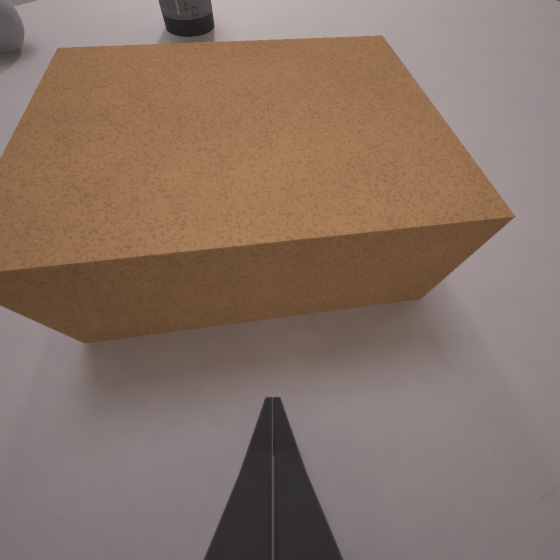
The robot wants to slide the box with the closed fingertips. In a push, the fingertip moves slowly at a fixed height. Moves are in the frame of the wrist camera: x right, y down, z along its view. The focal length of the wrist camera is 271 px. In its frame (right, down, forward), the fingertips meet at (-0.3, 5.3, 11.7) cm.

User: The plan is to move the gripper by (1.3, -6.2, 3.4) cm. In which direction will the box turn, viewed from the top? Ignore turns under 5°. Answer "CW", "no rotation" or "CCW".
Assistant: CCW

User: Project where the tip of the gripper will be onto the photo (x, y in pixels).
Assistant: (297, 263)

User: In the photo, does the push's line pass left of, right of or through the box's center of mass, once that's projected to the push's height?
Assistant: Right of it
